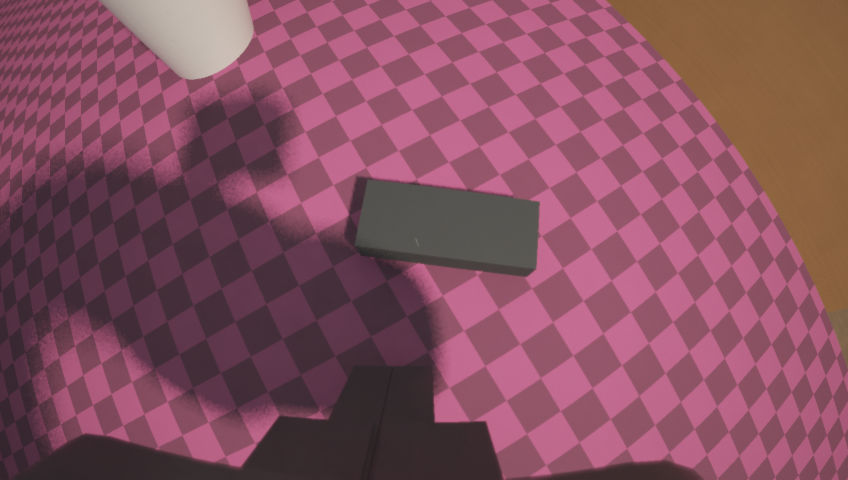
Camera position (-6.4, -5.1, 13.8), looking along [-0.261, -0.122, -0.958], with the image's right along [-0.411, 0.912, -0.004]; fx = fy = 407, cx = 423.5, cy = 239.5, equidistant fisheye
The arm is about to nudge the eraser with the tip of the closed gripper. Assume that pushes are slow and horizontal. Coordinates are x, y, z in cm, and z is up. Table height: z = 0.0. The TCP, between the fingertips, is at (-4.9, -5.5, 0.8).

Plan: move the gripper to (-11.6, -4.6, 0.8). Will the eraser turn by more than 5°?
Yes.
